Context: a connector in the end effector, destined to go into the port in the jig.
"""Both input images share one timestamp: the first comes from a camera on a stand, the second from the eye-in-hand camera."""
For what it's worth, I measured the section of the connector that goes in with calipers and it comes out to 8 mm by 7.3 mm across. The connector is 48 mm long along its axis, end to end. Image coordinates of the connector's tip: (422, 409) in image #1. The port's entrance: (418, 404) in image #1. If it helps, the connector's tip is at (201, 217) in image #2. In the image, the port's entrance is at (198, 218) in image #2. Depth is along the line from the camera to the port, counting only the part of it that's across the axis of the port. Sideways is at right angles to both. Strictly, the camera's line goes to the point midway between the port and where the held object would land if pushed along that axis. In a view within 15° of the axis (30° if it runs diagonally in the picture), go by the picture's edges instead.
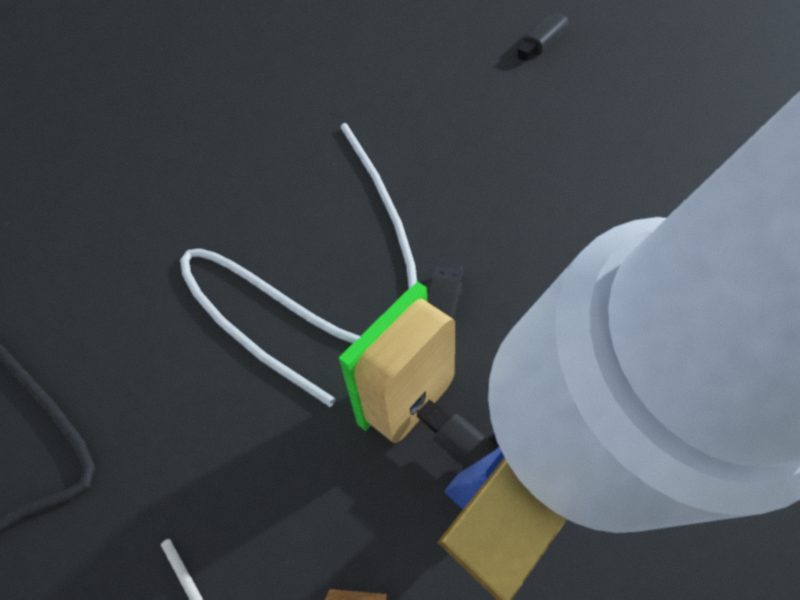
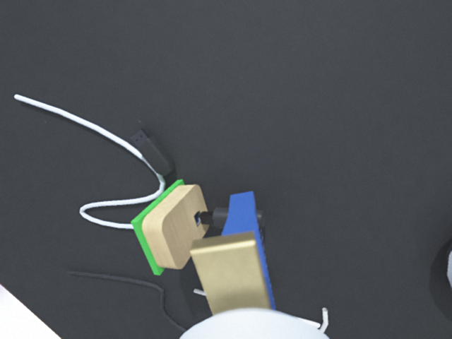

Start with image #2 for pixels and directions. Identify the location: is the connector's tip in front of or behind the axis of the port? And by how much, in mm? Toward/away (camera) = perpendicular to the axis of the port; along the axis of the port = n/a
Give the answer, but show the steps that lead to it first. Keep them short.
Image #2: tip at (201, 217), port at (198, 218)
Image #1: tip at (422, 409), port at (418, 404)
Let g be the gap along the axis, d the offset away from image #2's camera, and s the offset downward in image #2
s ≈ -0.8 mm
In image #2 it looks 2.8 mm out along the axis: 0.86 g + 0.51 d = 2.8
In image #1 it looks 0.5 mm across the axis (down is positive): 0.82 d + 0.58 s = 0.5
Solving: g = 2.6 mm, d = 1.2 mm
=> behind, 1.2 mm
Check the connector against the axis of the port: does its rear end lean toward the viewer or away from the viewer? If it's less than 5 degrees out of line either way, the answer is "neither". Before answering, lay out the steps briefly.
Tip at (201, 217)
30 mm back along its center line: (238, 218)
If it were straight, that would be at (238, 217)
The difference has a component of 0.6 px away from the viewer
At about 0.5 px/mm, that's 0.6 / 0.5 = 1.2 mm
Its rear end leans asin(1.2 / 30) = 2° that way, so its tip points toward the viewer
=> neither
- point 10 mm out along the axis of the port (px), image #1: (437, 418)
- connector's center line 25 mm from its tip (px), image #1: (470, 449)
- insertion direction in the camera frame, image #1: [-0.75, -0.50, 0.43]
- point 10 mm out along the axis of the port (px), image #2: (209, 218)
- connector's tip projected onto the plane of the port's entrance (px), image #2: (199, 216)
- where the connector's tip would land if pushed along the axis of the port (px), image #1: (418, 405)
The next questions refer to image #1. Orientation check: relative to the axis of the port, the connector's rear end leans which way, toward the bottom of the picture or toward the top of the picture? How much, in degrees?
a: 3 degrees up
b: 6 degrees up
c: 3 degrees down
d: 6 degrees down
c
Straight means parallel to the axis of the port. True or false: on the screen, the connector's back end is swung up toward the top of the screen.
False
